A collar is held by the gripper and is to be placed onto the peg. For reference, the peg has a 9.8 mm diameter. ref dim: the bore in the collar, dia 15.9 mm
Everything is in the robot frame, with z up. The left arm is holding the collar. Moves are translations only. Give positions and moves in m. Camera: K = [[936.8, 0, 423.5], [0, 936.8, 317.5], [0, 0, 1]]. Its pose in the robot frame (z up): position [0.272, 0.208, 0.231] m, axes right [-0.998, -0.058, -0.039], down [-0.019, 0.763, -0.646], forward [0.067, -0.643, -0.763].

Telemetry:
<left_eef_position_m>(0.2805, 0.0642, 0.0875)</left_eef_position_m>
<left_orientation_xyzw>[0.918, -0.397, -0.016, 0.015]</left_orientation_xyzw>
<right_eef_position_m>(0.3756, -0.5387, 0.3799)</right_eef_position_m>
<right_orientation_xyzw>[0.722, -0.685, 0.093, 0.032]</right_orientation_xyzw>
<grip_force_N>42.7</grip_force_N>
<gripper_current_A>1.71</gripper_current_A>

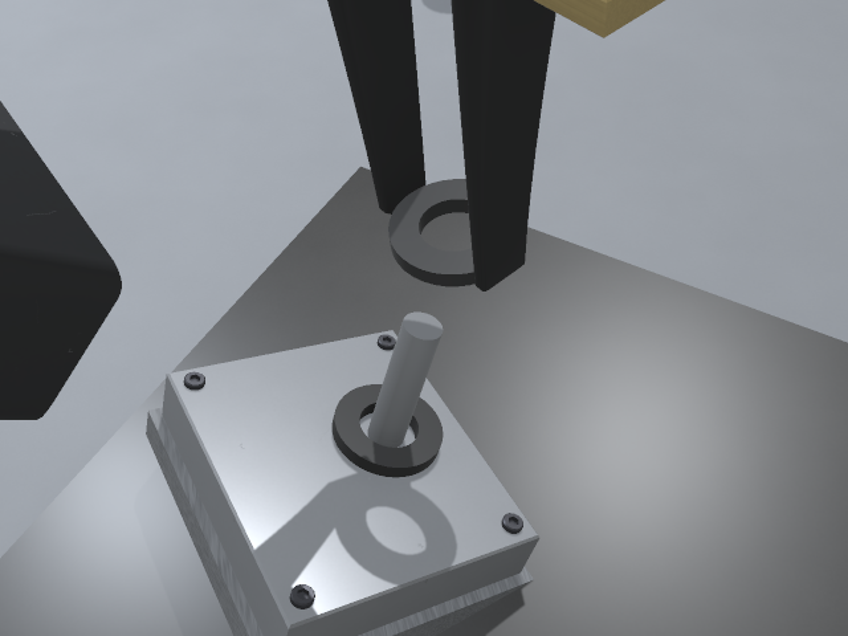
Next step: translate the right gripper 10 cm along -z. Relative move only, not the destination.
(0.0000, 0.0000, -0.1000)
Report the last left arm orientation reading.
[0.918, -0.397, -0.016, 0.015]
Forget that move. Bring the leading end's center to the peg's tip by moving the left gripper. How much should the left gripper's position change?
(0.0080, 0.0042, -0.0253)
